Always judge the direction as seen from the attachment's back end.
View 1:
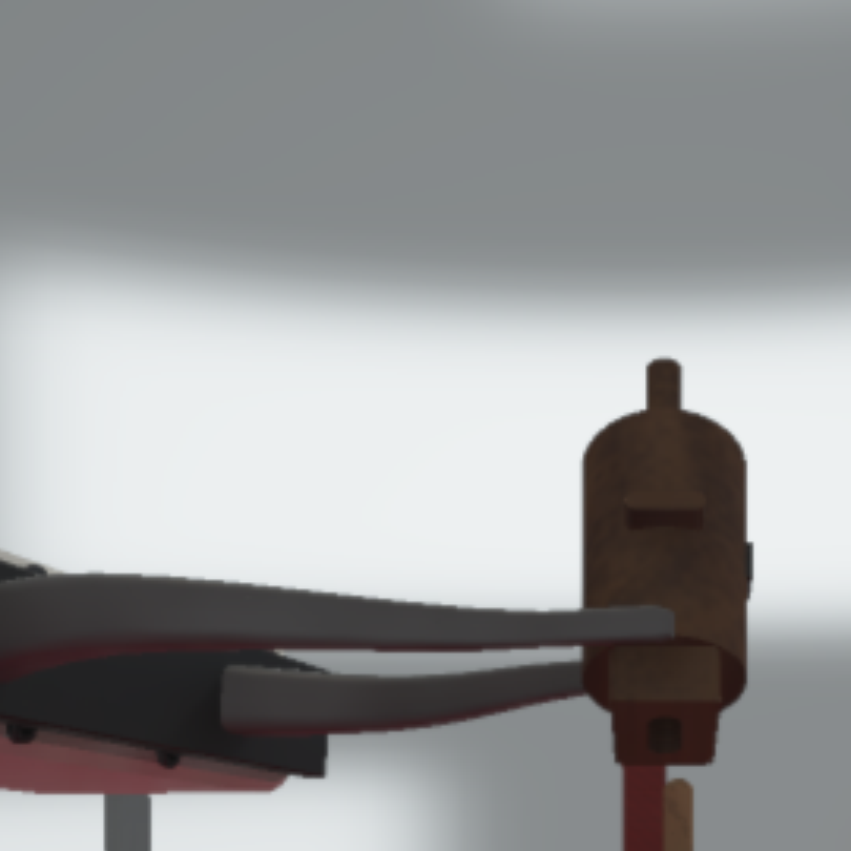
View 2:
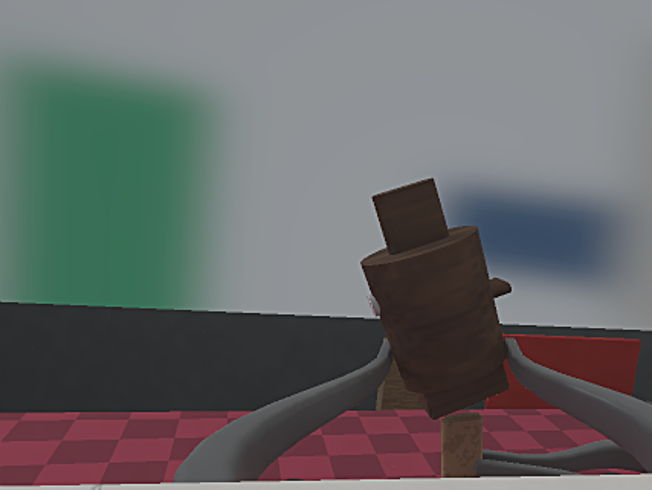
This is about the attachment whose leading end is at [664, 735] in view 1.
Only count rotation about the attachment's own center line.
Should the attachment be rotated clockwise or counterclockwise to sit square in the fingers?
clockwise
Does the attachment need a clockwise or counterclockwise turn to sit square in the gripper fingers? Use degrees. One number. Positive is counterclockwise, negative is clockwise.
-18
